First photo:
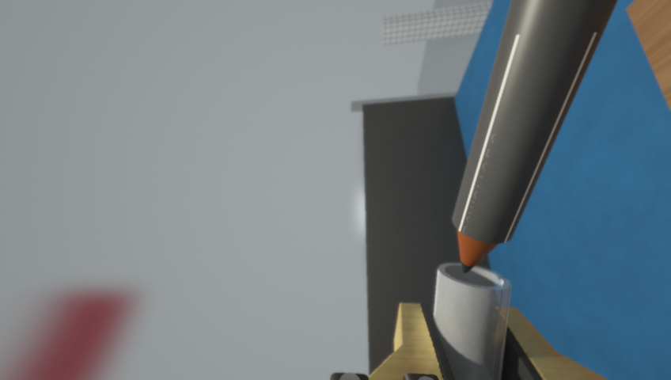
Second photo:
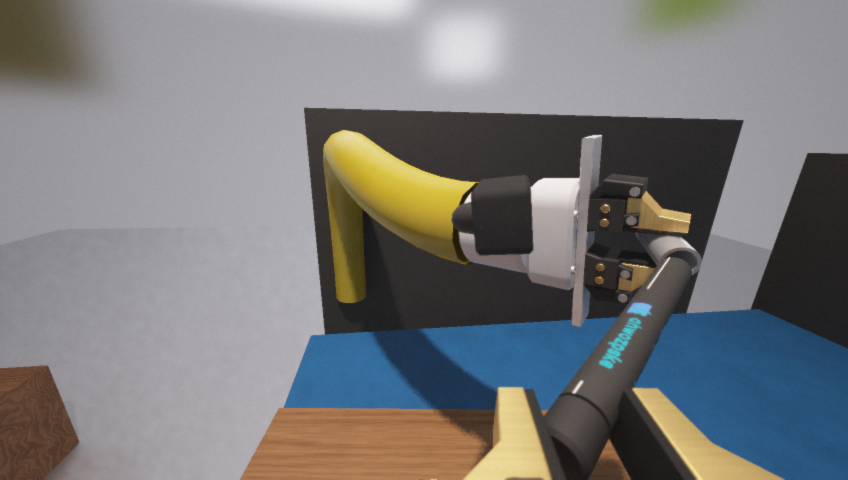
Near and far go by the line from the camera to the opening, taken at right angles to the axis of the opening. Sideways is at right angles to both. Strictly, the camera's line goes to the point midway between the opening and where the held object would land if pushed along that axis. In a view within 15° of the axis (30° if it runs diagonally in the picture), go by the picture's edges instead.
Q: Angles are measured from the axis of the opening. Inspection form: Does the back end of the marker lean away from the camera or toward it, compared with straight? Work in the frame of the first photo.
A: The back end leans 25.3° toward the camera.
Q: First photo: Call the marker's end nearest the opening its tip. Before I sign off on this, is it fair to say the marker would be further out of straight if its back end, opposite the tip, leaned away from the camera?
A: No
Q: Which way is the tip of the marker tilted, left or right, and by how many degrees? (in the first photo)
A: Left, 9.2 degrees
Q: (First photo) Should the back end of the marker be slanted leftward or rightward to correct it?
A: It should be slanted leftward.
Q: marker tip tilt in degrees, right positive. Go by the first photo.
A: -9.2
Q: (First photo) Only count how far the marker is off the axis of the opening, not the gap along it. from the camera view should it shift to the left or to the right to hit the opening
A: to the right
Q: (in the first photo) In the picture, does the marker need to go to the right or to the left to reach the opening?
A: It needs to go to the right.
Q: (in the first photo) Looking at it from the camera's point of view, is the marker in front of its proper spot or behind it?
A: front
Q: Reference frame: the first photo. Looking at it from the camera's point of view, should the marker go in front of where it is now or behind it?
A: behind
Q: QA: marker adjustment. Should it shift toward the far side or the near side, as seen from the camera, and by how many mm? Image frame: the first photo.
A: Far side, 1.3 mm
